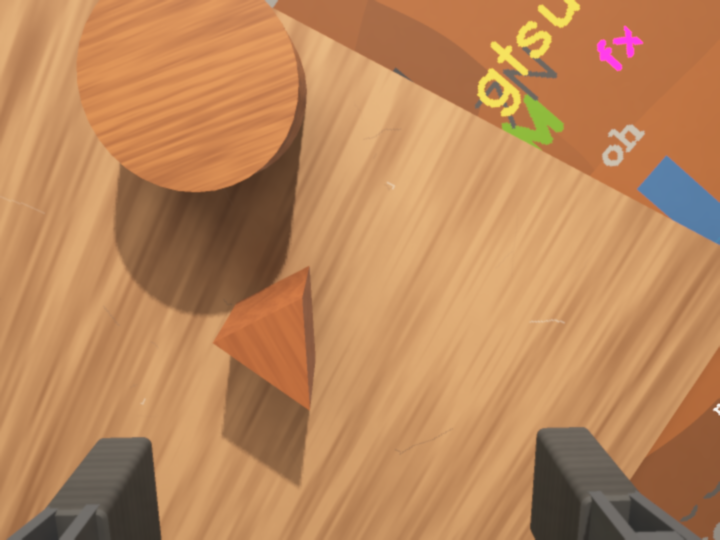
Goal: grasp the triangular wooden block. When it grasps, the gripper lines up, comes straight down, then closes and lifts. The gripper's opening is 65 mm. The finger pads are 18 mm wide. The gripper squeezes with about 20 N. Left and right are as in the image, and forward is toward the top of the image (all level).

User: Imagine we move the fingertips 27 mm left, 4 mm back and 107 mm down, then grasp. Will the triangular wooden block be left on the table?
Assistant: No.

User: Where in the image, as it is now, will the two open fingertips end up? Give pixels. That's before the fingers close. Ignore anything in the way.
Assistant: (174, 317) and (359, 313)
